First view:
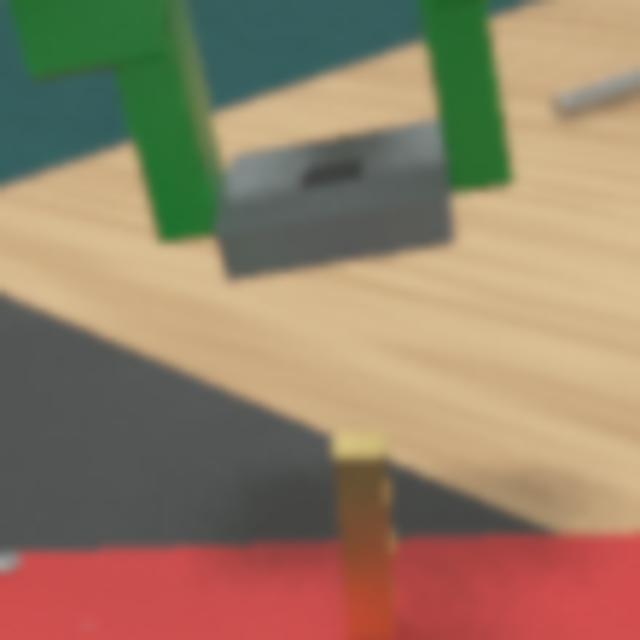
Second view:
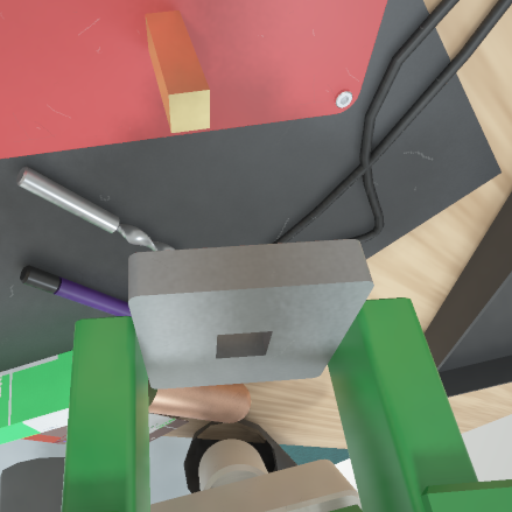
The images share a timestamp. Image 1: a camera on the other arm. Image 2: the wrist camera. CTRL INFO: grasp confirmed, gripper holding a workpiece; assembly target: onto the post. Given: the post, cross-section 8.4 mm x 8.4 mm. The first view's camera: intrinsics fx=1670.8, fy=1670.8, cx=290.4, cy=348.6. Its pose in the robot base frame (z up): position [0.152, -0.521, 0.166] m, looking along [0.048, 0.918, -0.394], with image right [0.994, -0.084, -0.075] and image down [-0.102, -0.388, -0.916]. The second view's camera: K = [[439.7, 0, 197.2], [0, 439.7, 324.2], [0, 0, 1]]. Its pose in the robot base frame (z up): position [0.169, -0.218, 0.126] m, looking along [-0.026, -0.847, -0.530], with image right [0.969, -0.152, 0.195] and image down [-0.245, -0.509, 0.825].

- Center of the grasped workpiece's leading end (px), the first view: [342, 220]
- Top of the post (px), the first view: [360, 444]
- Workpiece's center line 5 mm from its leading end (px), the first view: [336, 189]
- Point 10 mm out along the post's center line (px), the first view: [356, 390]
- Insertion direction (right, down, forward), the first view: [0.08, 0.92, 0.39]
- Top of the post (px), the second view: [189, 112]
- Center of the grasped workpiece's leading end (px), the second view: [237, 306]
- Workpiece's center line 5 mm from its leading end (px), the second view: [240, 331]
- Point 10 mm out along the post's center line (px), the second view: [199, 141]
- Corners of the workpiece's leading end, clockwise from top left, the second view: [126, 251], [363, 236], [311, 344], [150, 355]
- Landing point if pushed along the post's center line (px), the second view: [191, 154]
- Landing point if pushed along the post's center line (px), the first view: [359, 473]

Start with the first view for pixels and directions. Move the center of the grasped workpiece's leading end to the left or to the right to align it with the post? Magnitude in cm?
0.0 cm

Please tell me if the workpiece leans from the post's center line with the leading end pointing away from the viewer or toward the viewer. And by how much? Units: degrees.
Away, 2.7°

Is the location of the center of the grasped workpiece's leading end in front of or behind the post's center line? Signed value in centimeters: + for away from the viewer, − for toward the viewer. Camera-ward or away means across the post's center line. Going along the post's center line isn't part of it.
-1.0

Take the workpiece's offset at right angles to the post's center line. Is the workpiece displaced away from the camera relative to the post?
No

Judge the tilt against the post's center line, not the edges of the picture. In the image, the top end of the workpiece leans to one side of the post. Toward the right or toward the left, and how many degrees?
Toward the left, 7.2°

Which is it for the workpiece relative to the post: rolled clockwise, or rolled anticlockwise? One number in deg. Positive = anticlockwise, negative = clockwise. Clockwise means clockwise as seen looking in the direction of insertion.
0.0
